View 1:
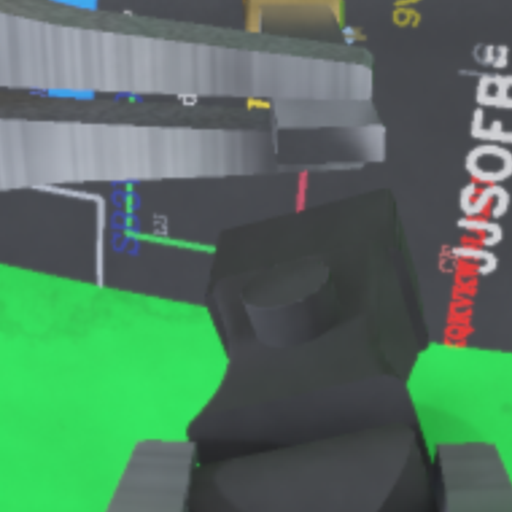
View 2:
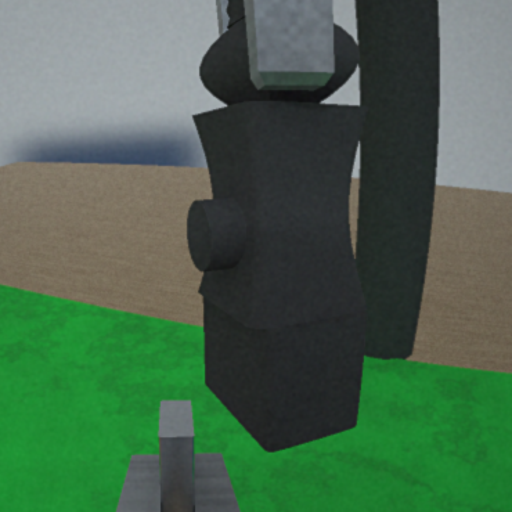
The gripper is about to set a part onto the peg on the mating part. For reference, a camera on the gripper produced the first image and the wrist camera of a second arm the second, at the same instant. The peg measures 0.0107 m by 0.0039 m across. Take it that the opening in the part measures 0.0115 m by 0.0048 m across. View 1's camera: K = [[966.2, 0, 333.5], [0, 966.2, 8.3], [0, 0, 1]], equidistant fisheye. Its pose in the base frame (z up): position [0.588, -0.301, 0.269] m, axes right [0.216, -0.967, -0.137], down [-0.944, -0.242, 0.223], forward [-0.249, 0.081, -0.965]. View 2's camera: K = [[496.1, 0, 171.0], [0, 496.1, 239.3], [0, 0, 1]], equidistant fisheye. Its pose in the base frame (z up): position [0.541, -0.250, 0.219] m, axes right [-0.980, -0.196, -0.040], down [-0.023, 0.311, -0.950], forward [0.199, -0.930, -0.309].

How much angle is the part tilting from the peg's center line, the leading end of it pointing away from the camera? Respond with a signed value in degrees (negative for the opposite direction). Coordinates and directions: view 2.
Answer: 6

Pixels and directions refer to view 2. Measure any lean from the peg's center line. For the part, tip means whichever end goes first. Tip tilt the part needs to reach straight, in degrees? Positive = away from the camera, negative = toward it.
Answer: -6°

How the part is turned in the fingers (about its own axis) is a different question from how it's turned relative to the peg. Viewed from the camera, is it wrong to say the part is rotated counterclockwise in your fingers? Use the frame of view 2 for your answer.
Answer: No

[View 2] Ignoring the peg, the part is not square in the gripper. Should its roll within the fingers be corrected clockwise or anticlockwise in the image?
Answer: Clockwise

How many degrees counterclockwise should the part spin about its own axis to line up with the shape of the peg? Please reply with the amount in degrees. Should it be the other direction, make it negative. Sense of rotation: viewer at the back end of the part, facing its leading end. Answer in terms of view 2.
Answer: -17

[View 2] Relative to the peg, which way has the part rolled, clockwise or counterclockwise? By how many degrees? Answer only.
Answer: counterclockwise, 17 degrees

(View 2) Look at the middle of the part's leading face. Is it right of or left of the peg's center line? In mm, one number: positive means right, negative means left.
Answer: 11.7

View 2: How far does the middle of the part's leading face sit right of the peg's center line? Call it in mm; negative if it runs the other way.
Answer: 11.7

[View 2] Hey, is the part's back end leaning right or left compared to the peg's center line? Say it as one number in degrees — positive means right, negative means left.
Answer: -1
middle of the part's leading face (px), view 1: [318, 256]
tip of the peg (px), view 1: [330, 145]
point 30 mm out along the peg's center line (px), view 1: [376, 306]
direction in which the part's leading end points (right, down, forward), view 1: [-0.01, -0.23, 0.97]
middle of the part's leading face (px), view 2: [275, 405]
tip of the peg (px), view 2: [175, 417]
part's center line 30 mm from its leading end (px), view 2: [276, 142]
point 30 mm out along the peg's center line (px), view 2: [170, 160]
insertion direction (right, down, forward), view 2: [0.02, 1.00, 0.07]
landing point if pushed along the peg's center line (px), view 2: [274, 417]
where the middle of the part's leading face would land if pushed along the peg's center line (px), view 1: [317, 249]

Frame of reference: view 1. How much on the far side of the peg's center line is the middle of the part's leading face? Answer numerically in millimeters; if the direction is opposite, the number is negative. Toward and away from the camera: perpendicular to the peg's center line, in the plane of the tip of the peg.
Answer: 11.1

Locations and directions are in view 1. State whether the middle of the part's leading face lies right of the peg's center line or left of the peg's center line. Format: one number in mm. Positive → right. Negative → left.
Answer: -3.7

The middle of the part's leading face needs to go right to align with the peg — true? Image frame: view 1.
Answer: yes
